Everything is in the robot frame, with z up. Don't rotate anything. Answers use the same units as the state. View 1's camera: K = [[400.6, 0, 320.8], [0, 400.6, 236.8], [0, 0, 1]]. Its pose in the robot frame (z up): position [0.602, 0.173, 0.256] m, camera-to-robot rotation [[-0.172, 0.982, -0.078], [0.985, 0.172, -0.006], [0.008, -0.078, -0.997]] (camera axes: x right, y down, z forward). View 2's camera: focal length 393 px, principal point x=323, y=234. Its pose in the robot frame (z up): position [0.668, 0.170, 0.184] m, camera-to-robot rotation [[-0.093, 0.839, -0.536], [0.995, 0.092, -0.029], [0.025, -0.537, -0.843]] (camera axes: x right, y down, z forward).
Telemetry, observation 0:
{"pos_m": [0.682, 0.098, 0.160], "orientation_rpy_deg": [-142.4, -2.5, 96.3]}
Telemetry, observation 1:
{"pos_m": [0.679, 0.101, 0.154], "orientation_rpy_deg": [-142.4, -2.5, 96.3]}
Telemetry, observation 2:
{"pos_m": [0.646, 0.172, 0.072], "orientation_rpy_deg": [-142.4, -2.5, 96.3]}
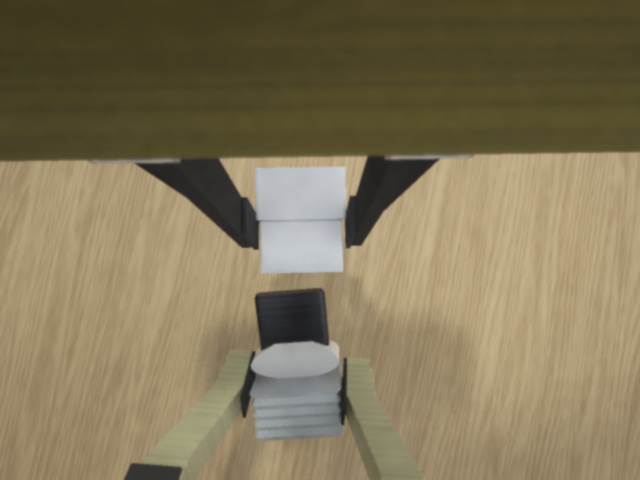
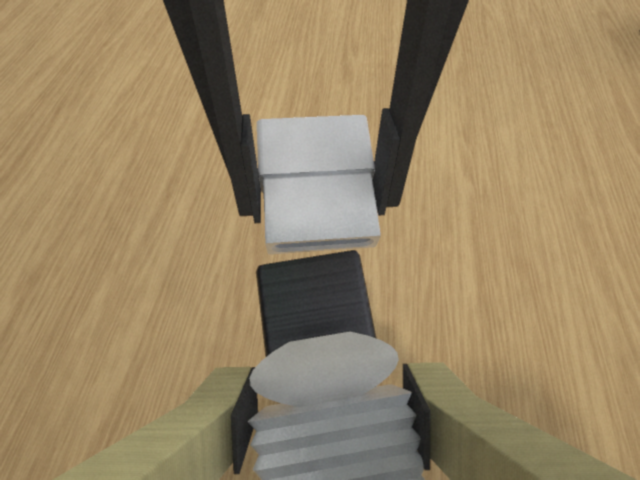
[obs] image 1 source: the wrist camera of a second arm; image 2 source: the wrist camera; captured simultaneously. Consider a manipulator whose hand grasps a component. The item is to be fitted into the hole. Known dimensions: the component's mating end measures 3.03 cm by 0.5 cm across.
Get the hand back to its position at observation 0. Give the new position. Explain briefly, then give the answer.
Now at [0.646, 0.172, 0.072]
Move by [0.036, -0.074, 0.088]
x: 0.646 + 0.036 = 0.682
y: 0.172 - 0.074 = 0.098
z: 0.072 + 0.088 = 0.160
Answer: [0.682, 0.098, 0.160]
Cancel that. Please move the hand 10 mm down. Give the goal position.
[0.646, 0.172, 0.062]
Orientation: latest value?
[-142.4, -2.5, 96.3]
